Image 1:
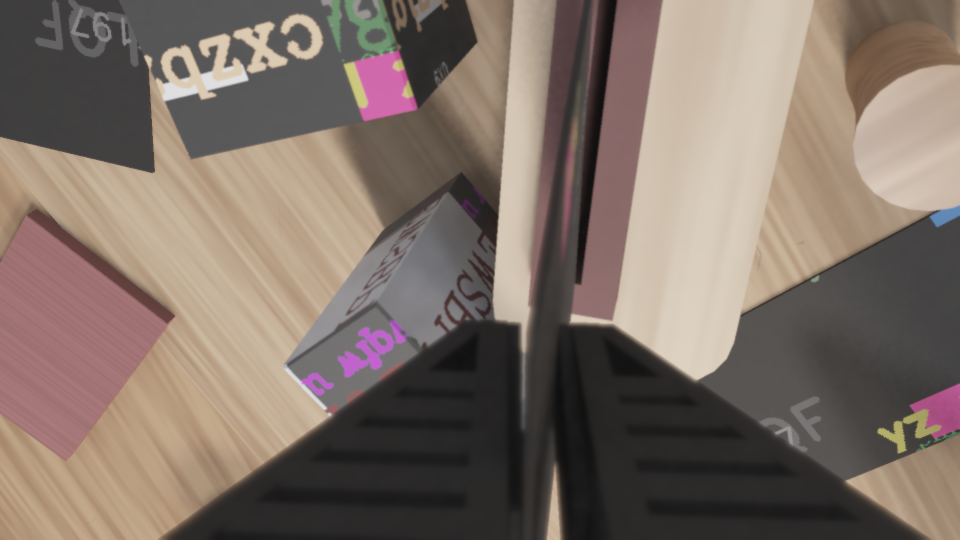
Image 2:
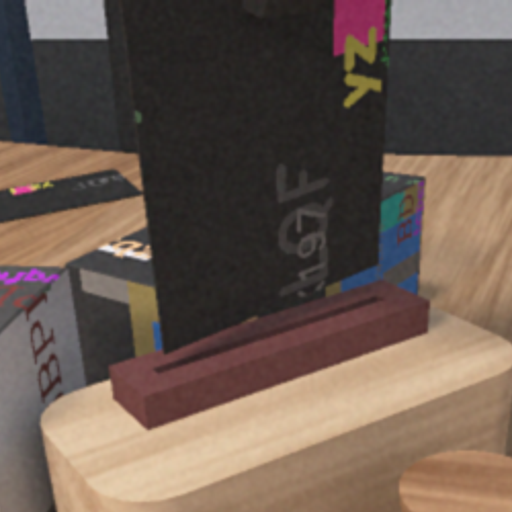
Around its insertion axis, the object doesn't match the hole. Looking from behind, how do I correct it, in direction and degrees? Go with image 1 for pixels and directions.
Clockwise by 3°
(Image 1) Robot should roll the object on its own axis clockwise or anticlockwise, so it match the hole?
clockwise
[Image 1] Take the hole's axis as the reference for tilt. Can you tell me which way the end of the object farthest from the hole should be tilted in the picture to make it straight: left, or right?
Left
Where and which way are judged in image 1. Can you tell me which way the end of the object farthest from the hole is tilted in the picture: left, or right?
Right
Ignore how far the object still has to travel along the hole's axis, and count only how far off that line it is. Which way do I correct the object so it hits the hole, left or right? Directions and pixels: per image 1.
right
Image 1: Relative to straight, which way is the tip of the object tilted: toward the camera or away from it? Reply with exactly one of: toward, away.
toward
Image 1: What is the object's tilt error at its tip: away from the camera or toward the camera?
The tip is off by 3° toward the camera.
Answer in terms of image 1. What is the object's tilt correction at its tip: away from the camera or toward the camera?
The tip needs 3° away from the camera.
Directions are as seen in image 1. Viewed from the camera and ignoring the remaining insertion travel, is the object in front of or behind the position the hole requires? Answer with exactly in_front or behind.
in_front
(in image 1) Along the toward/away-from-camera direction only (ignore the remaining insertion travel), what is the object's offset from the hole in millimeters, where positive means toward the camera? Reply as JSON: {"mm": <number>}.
{"mm": 1.0}
